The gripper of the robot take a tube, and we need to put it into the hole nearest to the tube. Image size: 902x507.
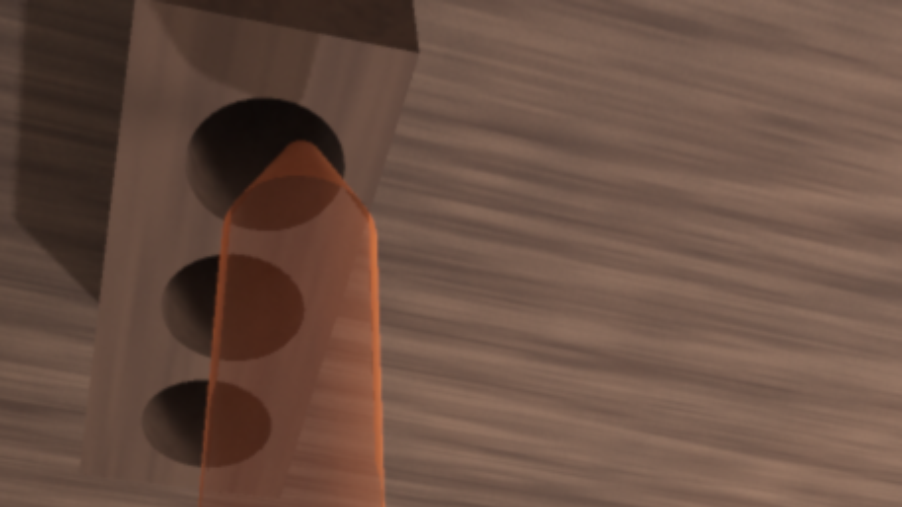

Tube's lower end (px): (301, 156)
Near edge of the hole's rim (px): (263, 97)

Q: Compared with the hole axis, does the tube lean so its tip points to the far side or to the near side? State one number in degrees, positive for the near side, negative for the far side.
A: -1
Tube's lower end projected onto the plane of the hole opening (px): (300, 121)
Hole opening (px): (265, 167)

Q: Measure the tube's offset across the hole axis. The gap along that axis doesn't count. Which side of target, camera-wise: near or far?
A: Near.

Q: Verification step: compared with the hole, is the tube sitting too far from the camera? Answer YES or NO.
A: NO
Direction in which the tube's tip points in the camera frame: [0.00, -0.78, 0.62]

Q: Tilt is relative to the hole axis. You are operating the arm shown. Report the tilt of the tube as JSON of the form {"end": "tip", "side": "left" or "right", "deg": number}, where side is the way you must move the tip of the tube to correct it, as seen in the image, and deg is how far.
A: {"end": "tip", "side": "left", "deg": 2}

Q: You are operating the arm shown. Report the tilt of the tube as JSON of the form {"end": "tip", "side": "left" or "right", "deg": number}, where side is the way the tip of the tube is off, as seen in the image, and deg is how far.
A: {"end": "tip", "side": "right", "deg": 2}
